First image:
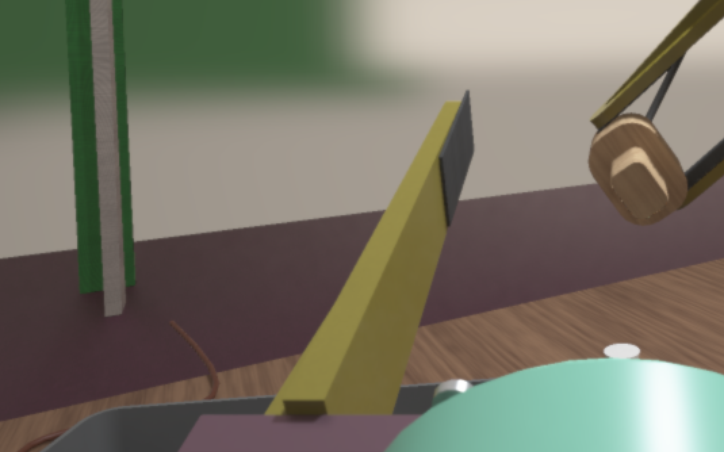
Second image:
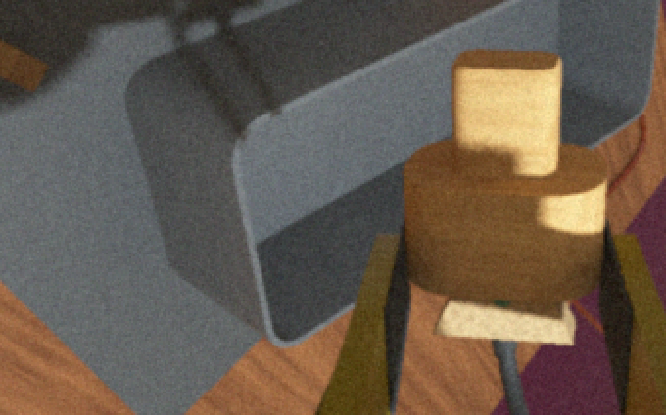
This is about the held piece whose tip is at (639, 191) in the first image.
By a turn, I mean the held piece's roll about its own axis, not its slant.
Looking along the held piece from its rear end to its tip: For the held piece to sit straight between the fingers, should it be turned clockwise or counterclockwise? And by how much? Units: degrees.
7 degrees clockwise
